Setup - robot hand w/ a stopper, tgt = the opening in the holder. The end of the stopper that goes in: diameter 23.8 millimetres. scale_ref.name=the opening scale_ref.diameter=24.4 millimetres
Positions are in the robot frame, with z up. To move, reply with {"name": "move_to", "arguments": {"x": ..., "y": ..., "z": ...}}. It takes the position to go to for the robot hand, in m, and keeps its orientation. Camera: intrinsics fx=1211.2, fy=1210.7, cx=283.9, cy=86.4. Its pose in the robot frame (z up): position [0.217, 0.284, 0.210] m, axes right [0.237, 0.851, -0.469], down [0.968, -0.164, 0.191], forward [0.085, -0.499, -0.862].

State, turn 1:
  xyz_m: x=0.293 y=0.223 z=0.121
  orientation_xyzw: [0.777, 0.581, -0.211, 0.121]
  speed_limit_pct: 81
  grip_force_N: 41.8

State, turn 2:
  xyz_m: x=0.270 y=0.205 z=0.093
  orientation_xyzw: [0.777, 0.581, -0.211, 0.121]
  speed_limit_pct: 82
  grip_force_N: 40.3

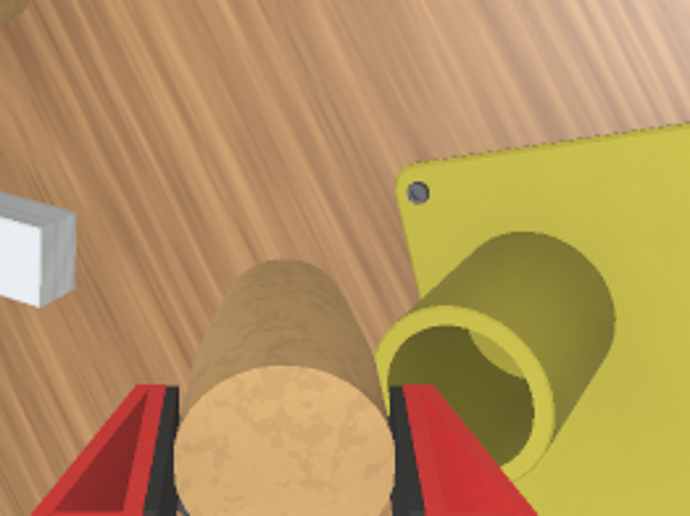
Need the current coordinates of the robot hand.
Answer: x=0.270 y=0.205 z=0.093
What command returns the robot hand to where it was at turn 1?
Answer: {"name": "move_to", "arguments": {"x": 0.293, "y": 0.223, "z": 0.121}}
